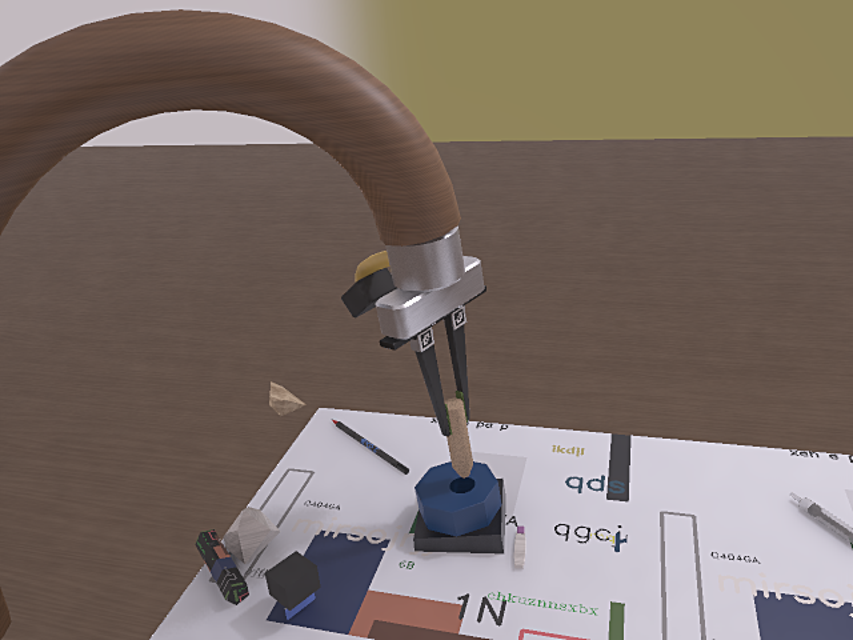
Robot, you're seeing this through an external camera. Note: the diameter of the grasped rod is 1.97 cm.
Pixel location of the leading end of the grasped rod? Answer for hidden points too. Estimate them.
(464, 474)

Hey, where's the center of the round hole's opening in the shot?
(462, 485)

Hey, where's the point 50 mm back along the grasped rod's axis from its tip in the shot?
(456, 429)

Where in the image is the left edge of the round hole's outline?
(449, 487)

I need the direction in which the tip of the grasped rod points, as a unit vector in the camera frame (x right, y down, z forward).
[0.17, 0.90, 0.40]

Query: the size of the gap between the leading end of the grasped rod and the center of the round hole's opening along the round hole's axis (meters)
0.007 m

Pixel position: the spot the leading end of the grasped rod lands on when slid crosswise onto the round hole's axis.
(461, 478)

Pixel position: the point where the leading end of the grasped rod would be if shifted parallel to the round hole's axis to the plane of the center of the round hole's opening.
(465, 481)

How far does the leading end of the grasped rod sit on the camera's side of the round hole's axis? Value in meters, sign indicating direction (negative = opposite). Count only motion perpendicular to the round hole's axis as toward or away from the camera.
-0.005

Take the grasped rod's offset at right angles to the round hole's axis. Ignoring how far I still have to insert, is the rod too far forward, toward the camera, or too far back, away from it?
It's too far back.

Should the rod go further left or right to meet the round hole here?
left

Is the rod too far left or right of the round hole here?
right

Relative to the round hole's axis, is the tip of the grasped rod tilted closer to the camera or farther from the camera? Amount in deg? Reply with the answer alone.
0 deg
